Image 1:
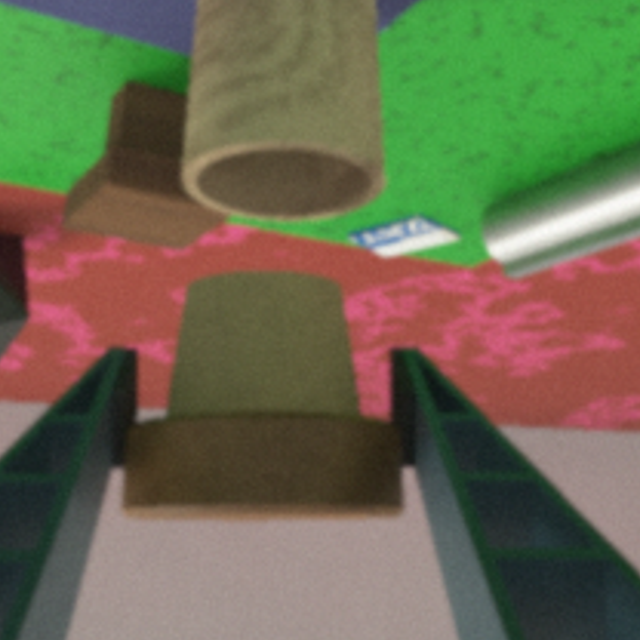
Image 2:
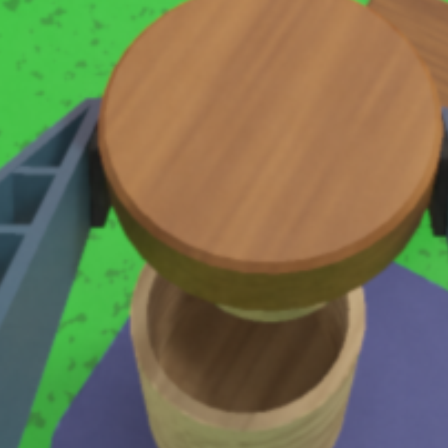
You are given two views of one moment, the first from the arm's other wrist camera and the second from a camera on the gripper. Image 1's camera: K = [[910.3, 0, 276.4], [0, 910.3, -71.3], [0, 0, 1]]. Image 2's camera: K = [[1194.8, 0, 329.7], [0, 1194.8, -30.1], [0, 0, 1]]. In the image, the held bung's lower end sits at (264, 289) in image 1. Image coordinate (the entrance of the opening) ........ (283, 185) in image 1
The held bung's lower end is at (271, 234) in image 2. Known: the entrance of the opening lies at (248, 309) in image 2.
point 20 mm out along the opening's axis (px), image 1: (282, 296)
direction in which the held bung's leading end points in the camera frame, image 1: [0.00, -0.83, 0.56]
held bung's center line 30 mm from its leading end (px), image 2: (271, 129)
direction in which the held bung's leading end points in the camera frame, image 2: [-0.04, 0.64, 0.77]
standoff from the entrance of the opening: 17 mm
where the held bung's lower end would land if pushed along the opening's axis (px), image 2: (269, 277)
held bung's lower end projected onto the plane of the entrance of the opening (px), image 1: (266, 196)

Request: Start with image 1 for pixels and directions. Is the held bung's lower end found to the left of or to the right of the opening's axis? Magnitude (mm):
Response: left, 3 mm

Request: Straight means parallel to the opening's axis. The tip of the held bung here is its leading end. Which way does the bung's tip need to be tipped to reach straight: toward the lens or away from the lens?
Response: Away from the lens, by 3°.

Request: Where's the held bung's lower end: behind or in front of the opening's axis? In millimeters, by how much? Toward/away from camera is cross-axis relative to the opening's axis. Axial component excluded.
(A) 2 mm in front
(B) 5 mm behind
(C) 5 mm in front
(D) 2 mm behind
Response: B

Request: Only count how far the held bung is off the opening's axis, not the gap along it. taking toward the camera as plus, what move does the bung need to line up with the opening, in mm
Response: +5 mm

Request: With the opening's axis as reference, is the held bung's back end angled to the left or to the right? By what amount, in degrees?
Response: right, 1°
